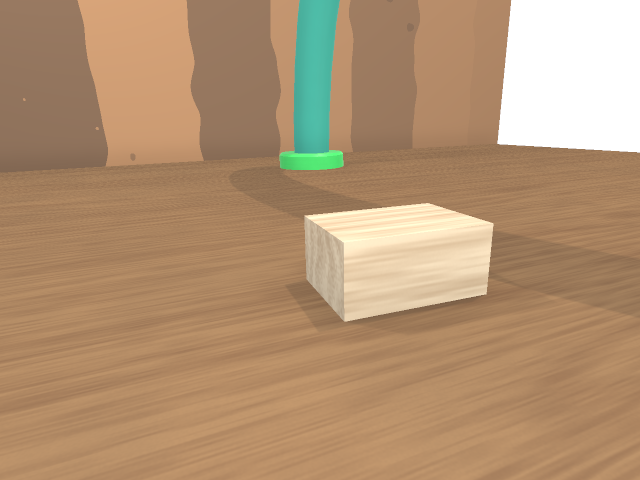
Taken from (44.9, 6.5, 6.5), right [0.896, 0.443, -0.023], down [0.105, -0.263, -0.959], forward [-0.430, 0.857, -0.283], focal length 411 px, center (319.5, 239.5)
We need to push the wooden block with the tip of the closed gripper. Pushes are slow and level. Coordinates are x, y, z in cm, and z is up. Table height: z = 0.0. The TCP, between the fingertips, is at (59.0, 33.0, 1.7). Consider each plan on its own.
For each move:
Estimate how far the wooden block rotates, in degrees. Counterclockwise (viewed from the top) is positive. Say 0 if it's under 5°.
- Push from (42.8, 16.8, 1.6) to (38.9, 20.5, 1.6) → -51
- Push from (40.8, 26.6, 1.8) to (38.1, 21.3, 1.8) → 41
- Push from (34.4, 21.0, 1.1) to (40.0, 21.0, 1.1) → 14
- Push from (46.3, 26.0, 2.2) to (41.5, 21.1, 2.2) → -25
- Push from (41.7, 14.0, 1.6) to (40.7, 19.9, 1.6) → -21
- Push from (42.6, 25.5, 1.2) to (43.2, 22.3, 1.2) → -24
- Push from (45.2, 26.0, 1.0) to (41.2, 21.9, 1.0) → 0
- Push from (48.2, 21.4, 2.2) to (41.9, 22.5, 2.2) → 20
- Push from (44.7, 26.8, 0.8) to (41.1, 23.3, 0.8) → 16
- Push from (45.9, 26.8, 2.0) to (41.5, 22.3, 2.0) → 0
